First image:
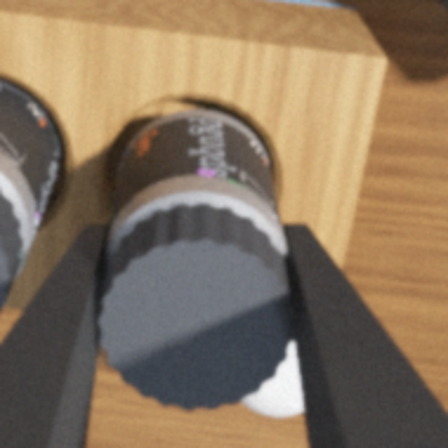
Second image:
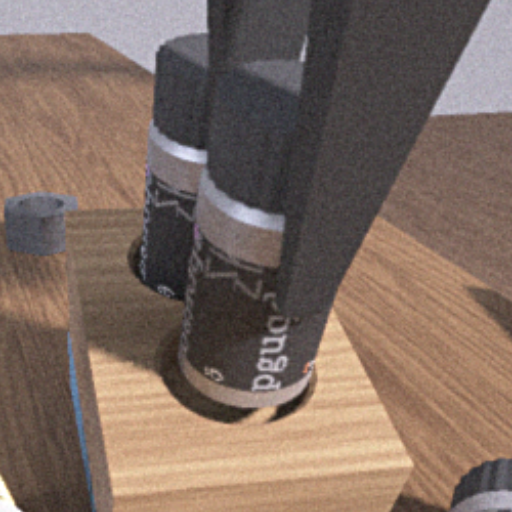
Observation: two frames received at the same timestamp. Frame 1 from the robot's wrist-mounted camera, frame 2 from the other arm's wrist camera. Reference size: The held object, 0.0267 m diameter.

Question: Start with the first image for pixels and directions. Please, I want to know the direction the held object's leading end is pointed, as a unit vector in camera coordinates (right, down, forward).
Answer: [0.02, -0.43, 0.90]
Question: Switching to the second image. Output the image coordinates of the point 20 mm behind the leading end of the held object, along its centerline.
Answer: (260, 286)
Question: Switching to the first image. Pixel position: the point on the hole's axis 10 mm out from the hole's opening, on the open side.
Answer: (188, 206)
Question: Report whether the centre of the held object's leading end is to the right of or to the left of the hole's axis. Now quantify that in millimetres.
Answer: 1.0 mm right
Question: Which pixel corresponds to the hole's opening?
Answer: (188, 184)
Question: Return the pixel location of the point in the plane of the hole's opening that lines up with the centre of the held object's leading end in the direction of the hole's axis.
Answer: (194, 178)
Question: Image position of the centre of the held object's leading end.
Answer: (194, 179)
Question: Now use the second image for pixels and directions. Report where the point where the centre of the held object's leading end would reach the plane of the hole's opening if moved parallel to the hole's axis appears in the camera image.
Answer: (242, 368)
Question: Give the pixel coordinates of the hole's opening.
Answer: (235, 366)
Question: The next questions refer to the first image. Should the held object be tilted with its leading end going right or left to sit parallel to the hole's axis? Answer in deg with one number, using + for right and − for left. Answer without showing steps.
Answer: 0.3
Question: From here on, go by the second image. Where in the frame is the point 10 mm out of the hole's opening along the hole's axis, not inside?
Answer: (243, 327)
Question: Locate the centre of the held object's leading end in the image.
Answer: (242, 367)
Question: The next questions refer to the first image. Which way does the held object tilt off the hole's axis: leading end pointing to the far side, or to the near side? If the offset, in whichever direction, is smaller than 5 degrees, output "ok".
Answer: ok
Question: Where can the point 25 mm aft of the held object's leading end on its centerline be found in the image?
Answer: (195, 237)
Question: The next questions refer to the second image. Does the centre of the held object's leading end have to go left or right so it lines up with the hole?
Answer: left
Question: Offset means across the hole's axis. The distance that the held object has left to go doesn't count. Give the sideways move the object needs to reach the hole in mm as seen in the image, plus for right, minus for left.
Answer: -1.5 mm
